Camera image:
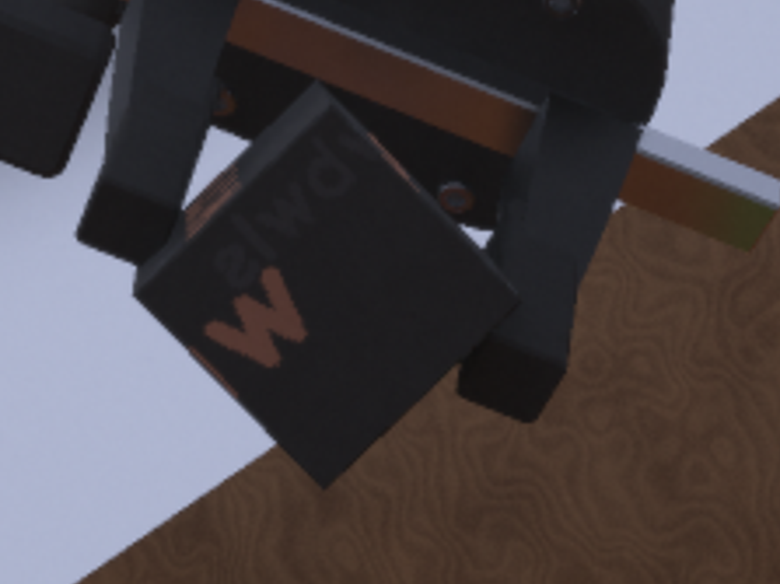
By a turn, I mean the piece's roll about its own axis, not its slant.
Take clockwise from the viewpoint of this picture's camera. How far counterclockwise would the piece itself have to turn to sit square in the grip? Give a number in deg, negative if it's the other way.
24

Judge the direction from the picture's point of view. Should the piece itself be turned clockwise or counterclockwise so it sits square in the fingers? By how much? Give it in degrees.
counterclockwise, 24°

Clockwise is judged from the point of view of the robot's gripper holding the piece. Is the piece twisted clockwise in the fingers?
no

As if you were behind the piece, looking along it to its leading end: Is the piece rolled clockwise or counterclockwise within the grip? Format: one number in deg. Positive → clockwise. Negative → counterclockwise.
-24
